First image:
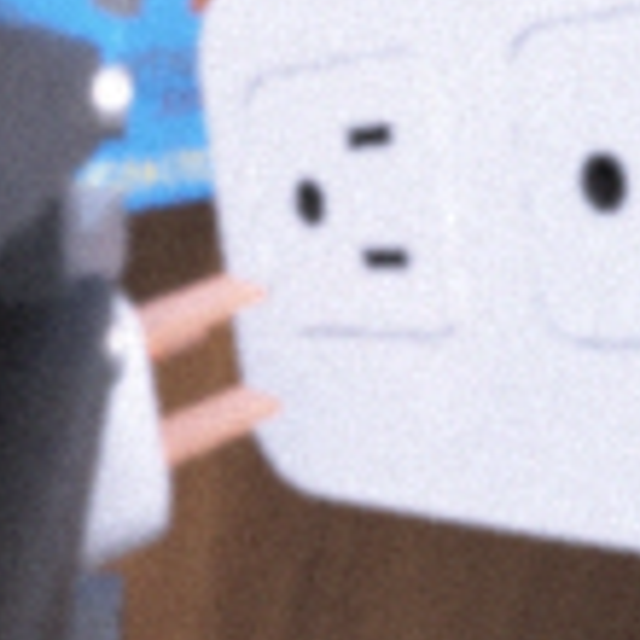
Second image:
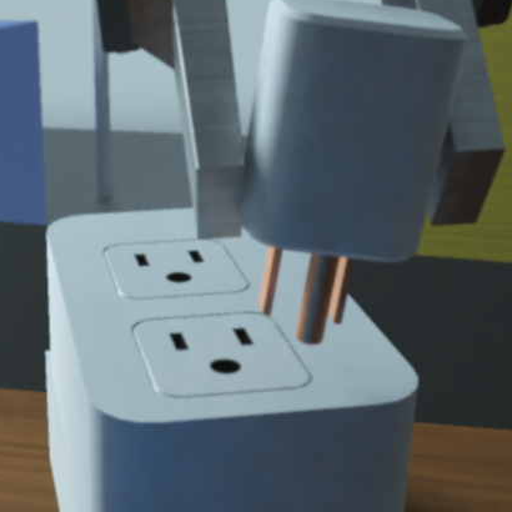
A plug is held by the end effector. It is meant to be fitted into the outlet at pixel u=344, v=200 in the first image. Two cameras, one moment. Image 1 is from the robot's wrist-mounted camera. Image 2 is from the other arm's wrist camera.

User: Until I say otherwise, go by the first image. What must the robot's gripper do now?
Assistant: Tilt the plug's rear end 7° up in the image, pivoting on its tip. Roll it 10° counterclockwise, as seen from its rear end. Shift the plug 11.1 mm up in the image and 12.4 mm towards the camera. Then push it straight in.
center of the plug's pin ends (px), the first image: (227, 333)
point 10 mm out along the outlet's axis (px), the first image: (270, 214)
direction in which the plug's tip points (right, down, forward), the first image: [0.76, -0.26, 0.59]
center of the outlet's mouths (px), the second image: (217, 351)
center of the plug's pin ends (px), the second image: (303, 325)
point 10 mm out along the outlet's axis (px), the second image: (218, 303)
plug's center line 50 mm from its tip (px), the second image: (358, 46)
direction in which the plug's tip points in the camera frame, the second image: [-0.11, 0.94, 0.33]
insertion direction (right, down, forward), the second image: [0.02, 0.94, 0.35]
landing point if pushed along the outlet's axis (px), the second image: (300, 374)
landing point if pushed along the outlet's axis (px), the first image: (297, 315)

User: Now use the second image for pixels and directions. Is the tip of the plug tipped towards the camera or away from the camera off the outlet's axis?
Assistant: towards

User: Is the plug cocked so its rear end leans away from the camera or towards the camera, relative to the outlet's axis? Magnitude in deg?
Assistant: away, 2°
